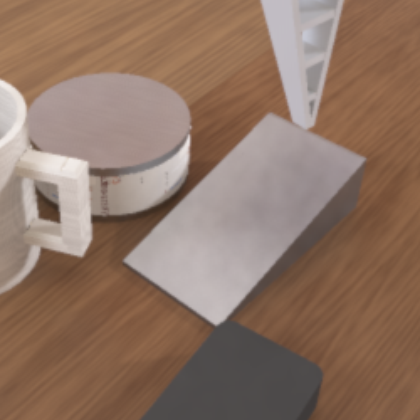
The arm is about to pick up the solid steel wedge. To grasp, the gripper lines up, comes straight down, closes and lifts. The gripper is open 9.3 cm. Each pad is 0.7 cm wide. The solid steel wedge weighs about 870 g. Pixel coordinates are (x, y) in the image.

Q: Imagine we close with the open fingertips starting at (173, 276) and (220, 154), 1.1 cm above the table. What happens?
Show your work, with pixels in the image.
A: Way in: clear.
The fingers overlap it by 0.9 cm from their tips.
They meet a corner or a slope.
That's too steep for friction to hold.
Answer: It slips out as the fingers close.
